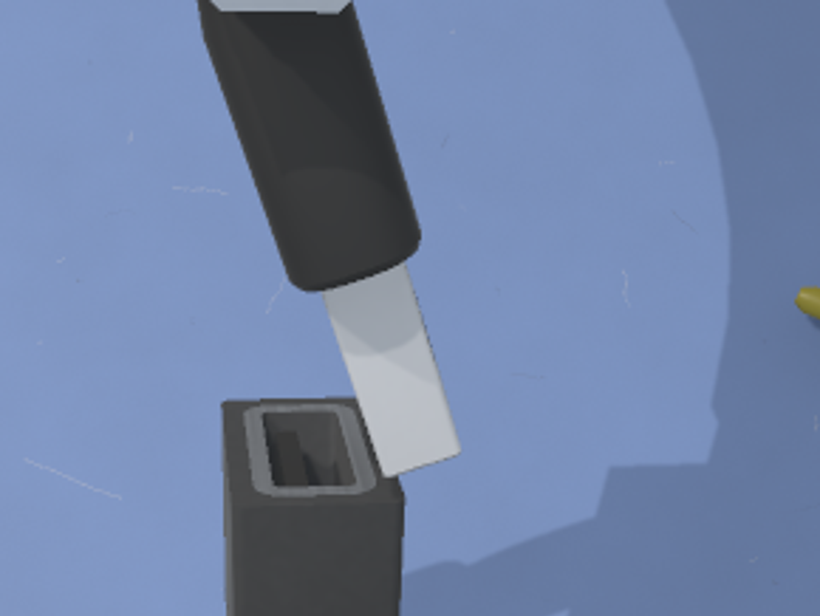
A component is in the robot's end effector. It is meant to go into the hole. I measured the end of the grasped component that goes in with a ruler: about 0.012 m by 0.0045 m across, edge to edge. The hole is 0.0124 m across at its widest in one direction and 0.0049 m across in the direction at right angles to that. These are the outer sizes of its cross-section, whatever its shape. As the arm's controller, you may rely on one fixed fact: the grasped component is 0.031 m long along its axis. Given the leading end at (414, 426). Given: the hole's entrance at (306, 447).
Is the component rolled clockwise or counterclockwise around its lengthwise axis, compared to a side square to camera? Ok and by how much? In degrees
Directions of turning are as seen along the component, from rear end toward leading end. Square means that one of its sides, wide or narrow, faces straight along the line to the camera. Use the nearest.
2° clockwise

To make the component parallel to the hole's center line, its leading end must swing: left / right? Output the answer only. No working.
left

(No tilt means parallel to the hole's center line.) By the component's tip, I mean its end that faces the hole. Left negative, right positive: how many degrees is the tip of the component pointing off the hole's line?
19°

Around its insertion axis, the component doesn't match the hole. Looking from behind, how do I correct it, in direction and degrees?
Counter-clockwise by 3°

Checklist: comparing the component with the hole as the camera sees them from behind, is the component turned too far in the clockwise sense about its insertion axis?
Yes

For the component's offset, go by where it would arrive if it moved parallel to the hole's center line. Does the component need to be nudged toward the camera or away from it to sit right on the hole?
Away from it

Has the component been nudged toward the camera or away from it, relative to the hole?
Toward it

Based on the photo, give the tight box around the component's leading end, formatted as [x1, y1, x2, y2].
[371, 376, 463, 481]

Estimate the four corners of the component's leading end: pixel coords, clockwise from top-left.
(371, 399), (440, 376), (463, 456), (385, 481)

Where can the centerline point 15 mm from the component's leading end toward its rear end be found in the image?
(333, 177)

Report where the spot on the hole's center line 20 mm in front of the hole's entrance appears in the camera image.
(309, 100)

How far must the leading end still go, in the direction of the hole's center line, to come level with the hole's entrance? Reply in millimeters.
3 mm

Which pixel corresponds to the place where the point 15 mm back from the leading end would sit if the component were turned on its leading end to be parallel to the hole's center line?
(426, 159)

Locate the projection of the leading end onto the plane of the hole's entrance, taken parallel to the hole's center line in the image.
(412, 467)

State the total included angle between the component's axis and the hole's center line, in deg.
19
